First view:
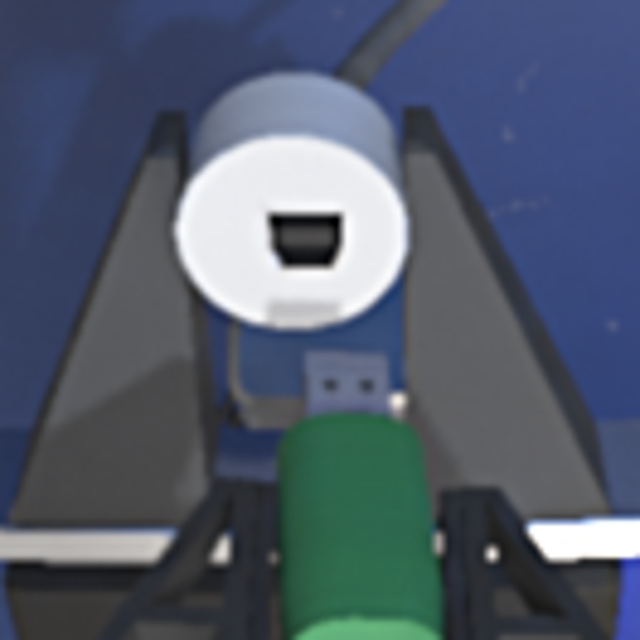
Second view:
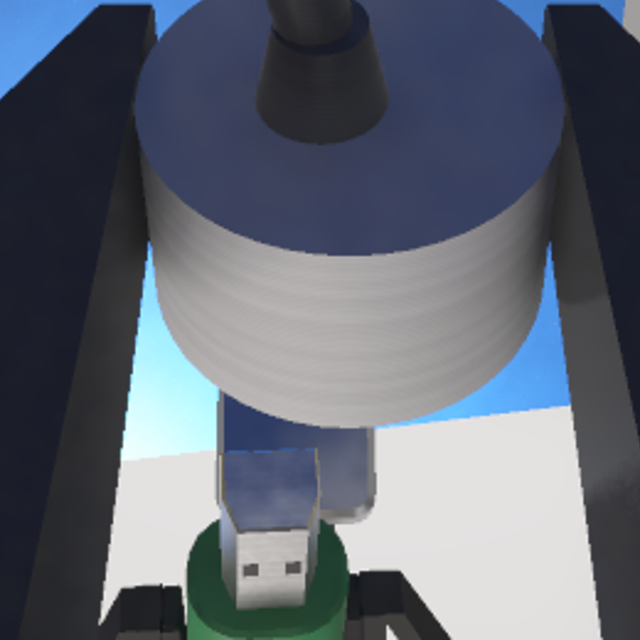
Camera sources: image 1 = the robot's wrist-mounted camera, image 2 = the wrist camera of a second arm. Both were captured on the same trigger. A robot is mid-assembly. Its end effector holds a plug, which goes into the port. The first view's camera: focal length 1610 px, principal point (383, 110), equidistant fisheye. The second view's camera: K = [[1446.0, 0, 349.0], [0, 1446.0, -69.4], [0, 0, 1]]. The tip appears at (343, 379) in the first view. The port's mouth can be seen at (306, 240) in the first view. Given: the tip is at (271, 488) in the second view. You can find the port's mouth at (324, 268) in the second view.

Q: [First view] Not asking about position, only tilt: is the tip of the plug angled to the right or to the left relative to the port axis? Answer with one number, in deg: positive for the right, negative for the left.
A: -3.2
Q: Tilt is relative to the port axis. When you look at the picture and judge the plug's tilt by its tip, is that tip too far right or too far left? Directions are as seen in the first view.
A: The tip is too far left.
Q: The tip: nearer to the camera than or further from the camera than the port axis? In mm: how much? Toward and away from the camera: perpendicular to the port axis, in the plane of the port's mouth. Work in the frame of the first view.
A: 1.8 mm nearer
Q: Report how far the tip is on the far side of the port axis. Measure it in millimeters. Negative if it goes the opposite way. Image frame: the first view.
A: -1.8
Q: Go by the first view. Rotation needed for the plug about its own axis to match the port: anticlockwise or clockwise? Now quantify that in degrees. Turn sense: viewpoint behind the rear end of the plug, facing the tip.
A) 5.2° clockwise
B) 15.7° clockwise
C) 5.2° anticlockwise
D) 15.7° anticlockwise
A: C
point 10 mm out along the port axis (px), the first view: (303, 289)
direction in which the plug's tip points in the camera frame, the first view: [-0.07, -0.47, 0.88]
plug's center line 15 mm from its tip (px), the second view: (267, 586)
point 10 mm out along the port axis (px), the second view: (325, 360)
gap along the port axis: 28.6 mm
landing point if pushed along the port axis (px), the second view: (258, 251)
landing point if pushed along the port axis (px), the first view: (345, 229)
